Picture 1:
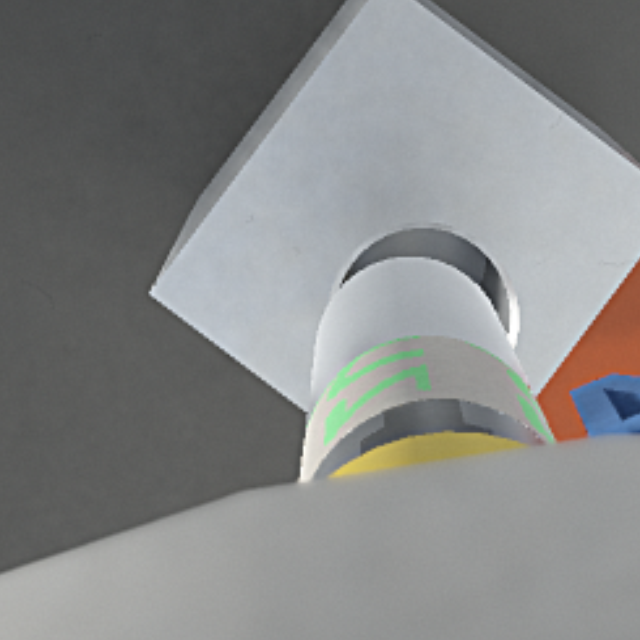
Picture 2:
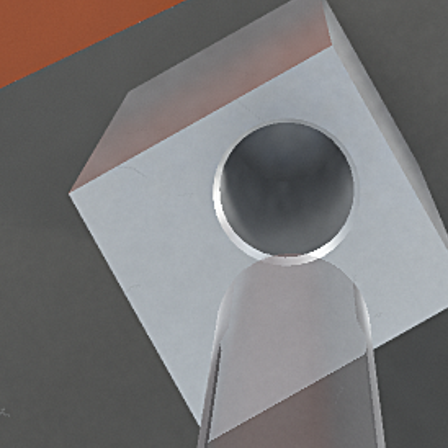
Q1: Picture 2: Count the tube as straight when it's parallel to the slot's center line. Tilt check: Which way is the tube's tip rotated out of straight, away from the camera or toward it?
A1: The tip is rotated 3° toward the camera.

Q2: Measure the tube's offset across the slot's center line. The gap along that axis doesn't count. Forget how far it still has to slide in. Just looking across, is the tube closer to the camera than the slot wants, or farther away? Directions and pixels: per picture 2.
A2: farther away

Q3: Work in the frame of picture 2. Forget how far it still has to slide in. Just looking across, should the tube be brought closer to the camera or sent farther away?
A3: closer

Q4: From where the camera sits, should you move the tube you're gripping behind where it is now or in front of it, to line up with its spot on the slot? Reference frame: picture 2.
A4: In front
